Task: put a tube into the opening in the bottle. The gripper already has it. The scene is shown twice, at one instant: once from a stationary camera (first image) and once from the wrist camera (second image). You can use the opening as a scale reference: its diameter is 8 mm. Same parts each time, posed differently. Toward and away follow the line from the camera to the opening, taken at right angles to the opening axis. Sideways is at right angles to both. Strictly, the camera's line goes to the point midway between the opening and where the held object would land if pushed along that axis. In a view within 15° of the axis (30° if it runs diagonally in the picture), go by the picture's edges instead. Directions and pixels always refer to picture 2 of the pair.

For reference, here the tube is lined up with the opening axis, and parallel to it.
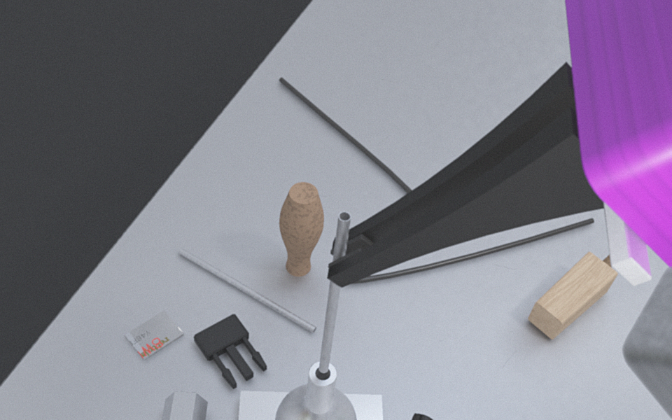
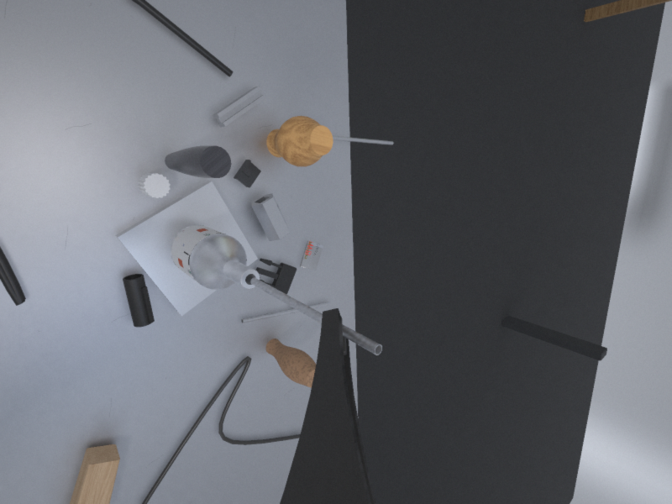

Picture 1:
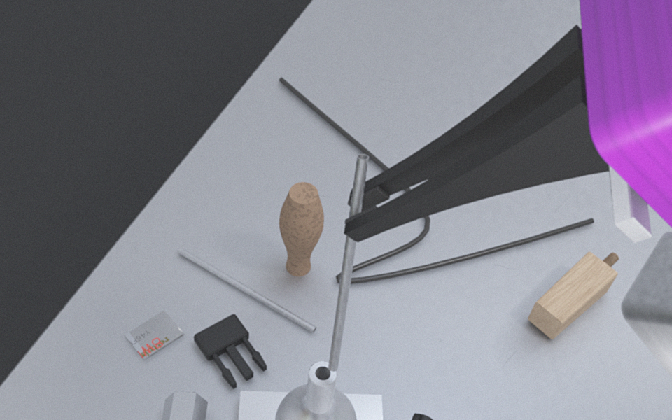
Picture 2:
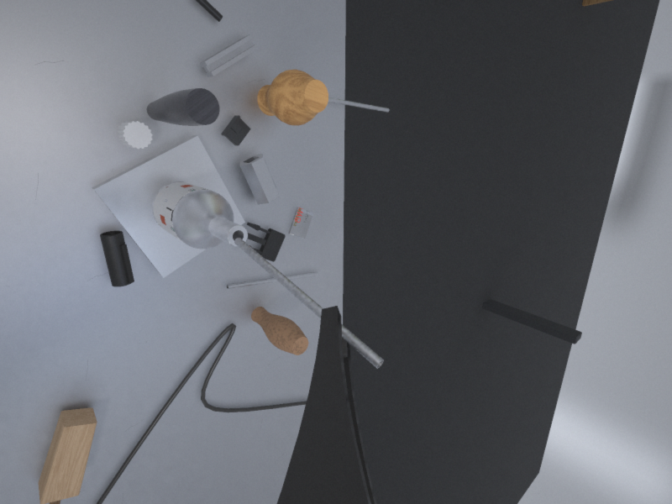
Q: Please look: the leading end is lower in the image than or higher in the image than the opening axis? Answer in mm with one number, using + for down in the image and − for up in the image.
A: 3
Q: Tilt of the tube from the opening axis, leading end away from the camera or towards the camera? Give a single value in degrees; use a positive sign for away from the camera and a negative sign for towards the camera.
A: -13.9
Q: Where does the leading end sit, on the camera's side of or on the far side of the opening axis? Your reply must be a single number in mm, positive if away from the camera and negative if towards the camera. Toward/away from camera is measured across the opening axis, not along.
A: -4
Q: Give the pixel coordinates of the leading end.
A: [237, 240]
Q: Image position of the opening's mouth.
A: [238, 236]
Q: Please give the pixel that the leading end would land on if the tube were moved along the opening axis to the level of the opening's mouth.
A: [231, 237]
